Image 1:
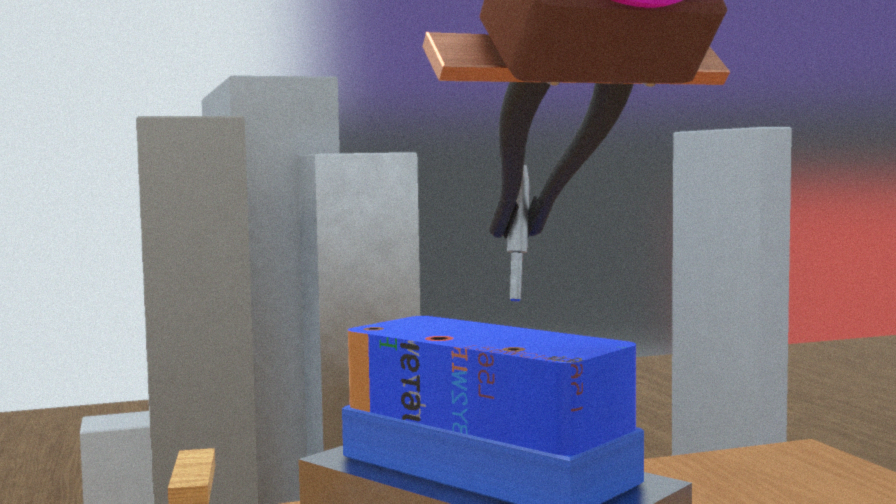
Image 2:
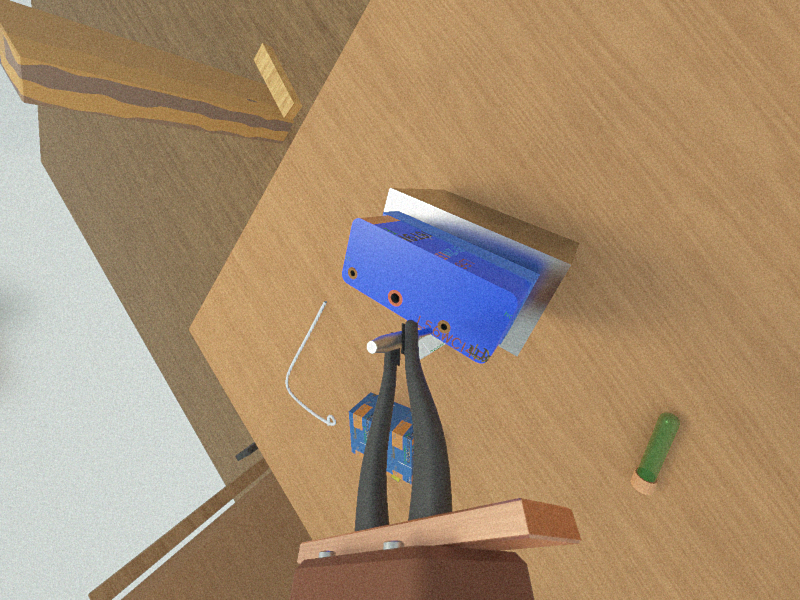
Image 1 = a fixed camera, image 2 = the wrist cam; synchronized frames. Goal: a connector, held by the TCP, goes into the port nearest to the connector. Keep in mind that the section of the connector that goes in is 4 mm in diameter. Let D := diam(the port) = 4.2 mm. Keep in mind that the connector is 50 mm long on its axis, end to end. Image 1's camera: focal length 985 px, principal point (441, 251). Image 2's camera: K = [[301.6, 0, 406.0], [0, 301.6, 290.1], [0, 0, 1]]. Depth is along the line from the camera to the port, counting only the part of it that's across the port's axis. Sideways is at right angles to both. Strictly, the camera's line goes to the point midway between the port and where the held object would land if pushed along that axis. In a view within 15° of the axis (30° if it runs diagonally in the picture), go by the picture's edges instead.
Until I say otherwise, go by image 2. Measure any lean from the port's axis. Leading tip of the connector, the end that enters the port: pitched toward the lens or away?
Away
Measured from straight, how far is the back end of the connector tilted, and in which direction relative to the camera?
9°, toward the camera
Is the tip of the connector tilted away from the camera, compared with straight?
Yes
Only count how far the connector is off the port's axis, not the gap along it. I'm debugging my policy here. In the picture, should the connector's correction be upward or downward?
Downward
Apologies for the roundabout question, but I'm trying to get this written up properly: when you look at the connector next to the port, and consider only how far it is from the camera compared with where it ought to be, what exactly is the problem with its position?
It's too close to the camera
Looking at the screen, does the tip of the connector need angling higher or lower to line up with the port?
Higher
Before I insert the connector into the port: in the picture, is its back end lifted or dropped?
Lifted
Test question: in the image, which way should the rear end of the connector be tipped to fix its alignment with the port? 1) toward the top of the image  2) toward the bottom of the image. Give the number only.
2
